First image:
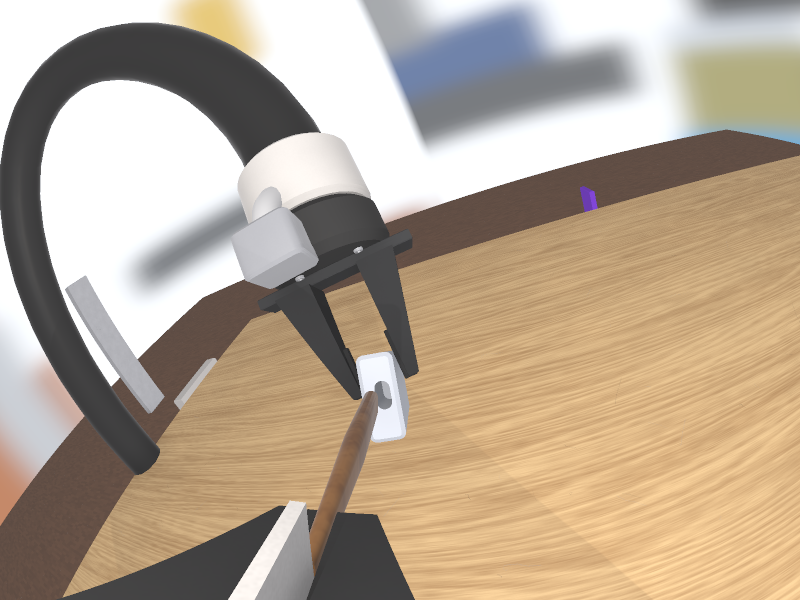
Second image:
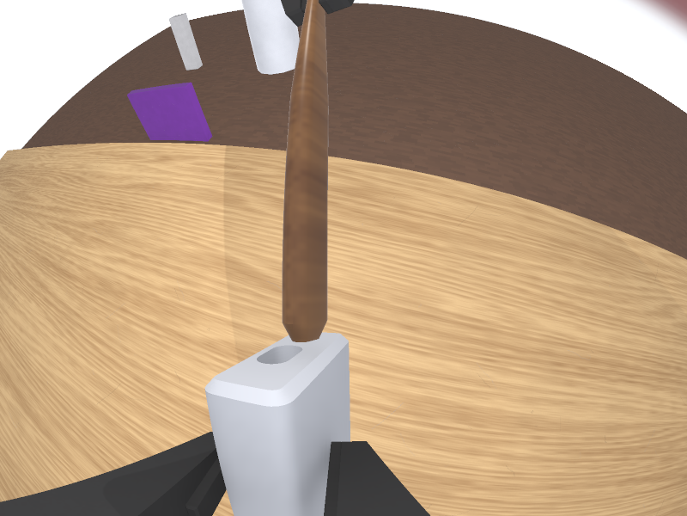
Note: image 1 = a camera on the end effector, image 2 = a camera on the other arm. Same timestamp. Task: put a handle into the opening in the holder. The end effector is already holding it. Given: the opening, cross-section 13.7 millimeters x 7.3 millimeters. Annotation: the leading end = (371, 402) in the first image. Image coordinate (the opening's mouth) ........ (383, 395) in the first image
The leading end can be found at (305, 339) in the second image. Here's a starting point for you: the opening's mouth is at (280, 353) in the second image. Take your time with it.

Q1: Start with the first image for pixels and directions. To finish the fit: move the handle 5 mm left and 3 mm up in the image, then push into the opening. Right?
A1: No. That move goes the wrong way. Swing the handle's back end 6° up in the image, pivoting on its leading end. Roll it 11° counterclockwise, as seen from its back end. Move the handle 5 mm right and 3 mm up in the image. Then slide it straight in.

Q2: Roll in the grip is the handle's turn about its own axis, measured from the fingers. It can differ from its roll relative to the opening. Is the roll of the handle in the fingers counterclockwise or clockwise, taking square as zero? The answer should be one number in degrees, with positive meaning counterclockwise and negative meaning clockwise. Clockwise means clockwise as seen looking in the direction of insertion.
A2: 0
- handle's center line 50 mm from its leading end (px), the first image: (357, 440)
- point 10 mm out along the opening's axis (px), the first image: (381, 398)
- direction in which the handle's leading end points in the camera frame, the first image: [0.03, 0.01, 1.00]
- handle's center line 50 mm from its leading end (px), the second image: (309, 125)
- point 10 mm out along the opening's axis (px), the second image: (277, 309)
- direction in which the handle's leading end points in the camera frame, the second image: [0.00, 1.00, -0.09]
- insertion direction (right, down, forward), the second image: [0.02, 1.00, 0.02]
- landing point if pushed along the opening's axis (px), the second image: (306, 353)
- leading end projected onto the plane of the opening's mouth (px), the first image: (372, 401)

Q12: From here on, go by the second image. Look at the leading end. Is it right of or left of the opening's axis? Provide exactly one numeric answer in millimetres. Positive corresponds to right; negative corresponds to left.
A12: +6

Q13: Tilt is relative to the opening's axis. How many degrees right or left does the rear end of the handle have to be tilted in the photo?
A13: 2° left.

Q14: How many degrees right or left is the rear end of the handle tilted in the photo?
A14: 2° right.
